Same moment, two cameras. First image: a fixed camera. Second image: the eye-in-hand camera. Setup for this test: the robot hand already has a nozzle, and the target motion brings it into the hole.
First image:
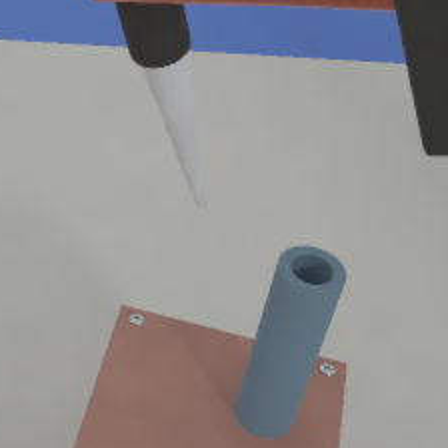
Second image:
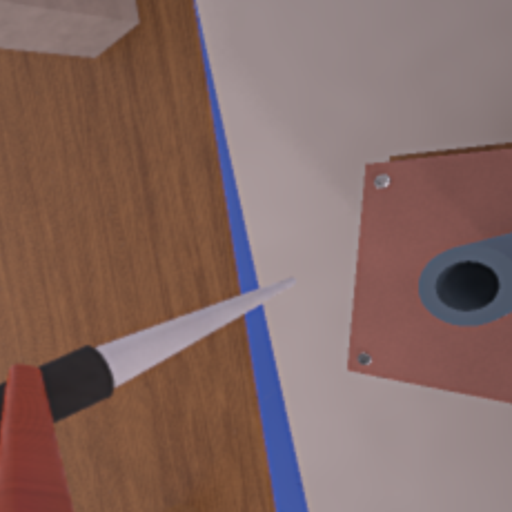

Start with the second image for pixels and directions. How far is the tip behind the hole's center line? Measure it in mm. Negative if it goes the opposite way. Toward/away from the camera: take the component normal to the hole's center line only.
25.6

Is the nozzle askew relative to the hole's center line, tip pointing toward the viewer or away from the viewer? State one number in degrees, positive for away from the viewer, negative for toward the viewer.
-20

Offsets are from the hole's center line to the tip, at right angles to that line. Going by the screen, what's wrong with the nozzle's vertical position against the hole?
It's high

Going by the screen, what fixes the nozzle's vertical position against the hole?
Bring it lower
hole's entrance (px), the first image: [312, 269]
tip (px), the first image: [200, 204]
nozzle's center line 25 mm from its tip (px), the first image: [182, 133]
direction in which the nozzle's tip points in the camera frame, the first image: [0.27, 0.60, 0.75]
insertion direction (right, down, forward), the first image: [-0.06, 0.75, 0.66]
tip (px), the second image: [293, 280]
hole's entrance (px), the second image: [466, 286]
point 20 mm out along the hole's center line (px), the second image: [419, 303]
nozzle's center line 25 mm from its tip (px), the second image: [200, 323]
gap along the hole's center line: 10.6 mm
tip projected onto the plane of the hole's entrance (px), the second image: [318, 274]
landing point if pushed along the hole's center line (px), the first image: [193, 238]
